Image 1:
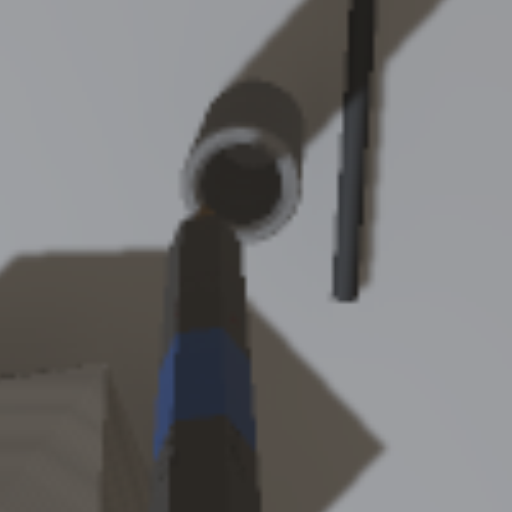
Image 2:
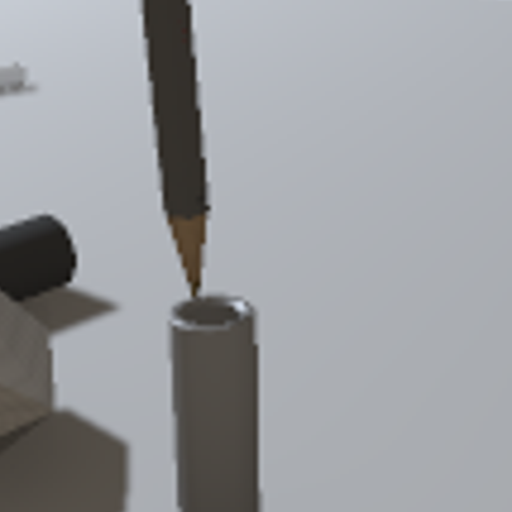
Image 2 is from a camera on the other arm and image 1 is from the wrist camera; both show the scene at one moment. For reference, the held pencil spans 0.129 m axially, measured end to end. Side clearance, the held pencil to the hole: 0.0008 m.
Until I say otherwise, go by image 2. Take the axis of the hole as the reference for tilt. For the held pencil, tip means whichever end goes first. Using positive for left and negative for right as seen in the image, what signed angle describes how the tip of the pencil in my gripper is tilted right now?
-4°
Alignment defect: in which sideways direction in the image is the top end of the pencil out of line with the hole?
Left
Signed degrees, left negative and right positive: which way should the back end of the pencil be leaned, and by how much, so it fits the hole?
+4°
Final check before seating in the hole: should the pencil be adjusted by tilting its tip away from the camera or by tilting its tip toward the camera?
It should be adjusted by tilting its tip 3° toward the camera.
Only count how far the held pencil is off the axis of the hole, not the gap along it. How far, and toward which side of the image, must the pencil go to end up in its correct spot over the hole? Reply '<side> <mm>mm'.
right 3mm
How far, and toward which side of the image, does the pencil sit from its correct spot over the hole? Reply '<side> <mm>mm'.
left 3mm
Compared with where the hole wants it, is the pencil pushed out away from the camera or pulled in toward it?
Pushed out
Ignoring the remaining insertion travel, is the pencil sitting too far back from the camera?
Yes.
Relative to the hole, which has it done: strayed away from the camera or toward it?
away
